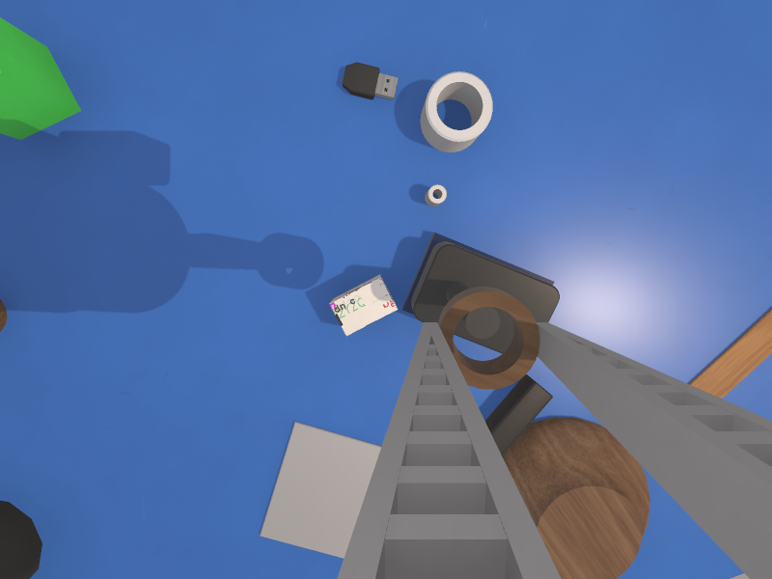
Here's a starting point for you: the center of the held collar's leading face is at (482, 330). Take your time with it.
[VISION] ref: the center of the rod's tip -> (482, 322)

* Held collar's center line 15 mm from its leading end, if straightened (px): (493, 344)
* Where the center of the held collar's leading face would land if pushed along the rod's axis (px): (464, 308)
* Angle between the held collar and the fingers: 8°
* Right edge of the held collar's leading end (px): (528, 331)
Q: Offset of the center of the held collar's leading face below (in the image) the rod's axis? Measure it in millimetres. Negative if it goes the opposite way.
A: -6.1
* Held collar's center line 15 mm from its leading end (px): (487, 340)
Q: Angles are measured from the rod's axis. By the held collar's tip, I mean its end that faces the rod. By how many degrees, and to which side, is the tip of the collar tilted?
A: 7° to the right
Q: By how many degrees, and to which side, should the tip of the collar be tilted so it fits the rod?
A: 7° to the left
